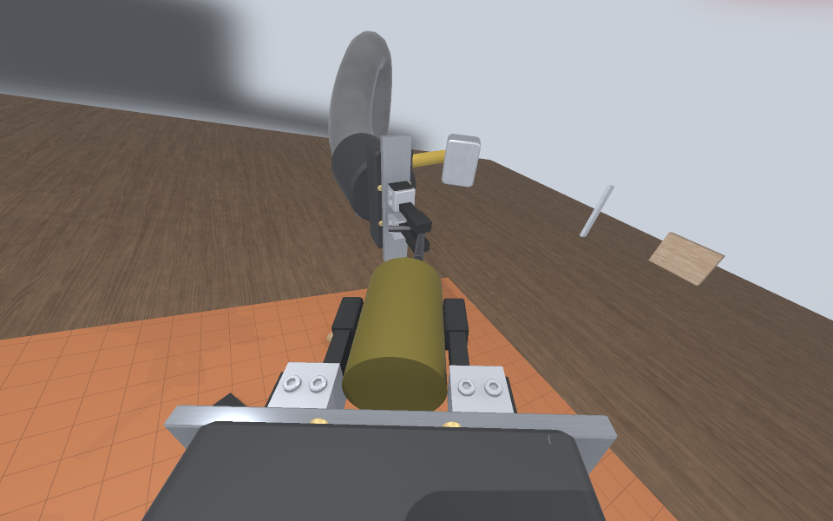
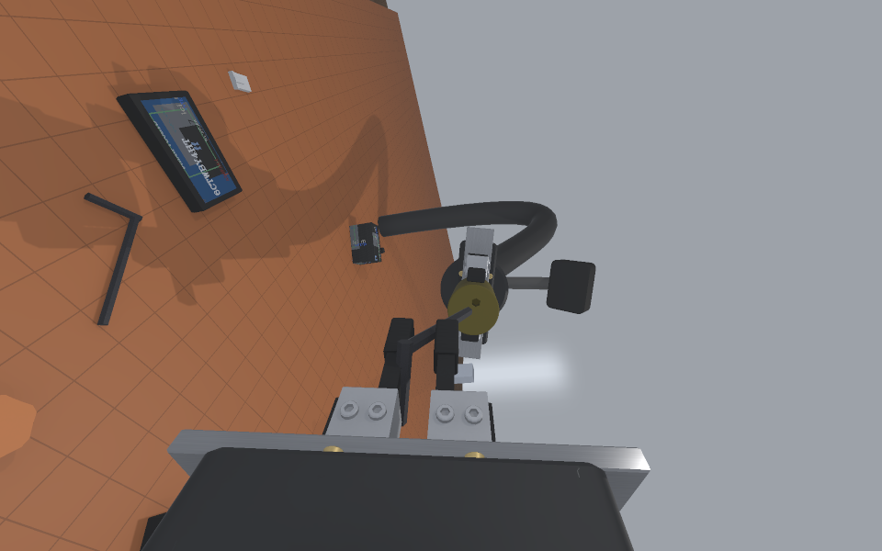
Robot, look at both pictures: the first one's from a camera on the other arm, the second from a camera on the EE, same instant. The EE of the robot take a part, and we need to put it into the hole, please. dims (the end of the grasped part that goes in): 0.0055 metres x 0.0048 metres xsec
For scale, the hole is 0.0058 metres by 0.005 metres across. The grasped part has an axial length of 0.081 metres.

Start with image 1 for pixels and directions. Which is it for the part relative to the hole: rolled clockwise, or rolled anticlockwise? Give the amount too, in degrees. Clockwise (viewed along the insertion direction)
0 deg
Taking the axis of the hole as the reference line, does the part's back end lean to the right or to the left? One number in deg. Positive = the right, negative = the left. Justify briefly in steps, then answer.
Tip at (418, 259)
50 mm back along its center line: (421, 237)
If it were straight, that would be at (420, 220)
The difference has a component of 1.4 px to the right
At about 1.39 px/mm, that's 1.4 / 1.39 = 1.0 mm
Its back end leans asin(1.0 / 50) = 1° that way, so its tip points to the left
So: 1
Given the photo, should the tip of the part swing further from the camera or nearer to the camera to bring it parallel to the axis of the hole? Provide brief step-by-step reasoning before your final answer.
Tip at (418, 259)
50 mm back along its center line: (421, 237)
If it were straight, that would be at (420, 220)
The difference has a component of 16.1 px further from the camera
At about 1.24 px/mm, that's 16.1 / 1.24 = 13.0 mm
Its back end leans asin(13.0 / 50) = 15° that way, so its tip points nearer to the camera
So: further
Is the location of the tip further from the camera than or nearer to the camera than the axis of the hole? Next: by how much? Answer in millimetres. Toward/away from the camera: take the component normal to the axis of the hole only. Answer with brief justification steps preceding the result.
Tip at (418, 259), hole at (416, 284)
Gap along the axis ≈ 28.2 mm
Pushed straight in, it lands at (416, 291)
Its miss has a component of 7.0 px further from the camera
Scale that way ≈ 1.61 px/mm
Offset = 7.0 / 1.61 = 4.3 mm
So: 4.3 mm further
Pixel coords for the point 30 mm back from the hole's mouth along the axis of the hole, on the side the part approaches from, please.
(418, 251)
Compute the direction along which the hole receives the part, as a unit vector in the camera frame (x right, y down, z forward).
[-0.03, 0.56, -0.83]
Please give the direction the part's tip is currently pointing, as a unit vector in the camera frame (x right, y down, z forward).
[-0.04, 0.33, -0.94]
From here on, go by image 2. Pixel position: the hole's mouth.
(475, 302)
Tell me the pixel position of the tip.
(468, 311)
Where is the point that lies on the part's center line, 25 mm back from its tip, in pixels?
(454, 319)
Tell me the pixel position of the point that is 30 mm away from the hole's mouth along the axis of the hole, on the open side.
(475, 312)
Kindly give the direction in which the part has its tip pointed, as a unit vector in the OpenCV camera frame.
[0.36, -0.07, 0.93]
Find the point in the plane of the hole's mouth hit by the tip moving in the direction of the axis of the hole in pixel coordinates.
(469, 302)
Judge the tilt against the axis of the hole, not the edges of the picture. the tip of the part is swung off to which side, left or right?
right
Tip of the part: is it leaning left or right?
Right.
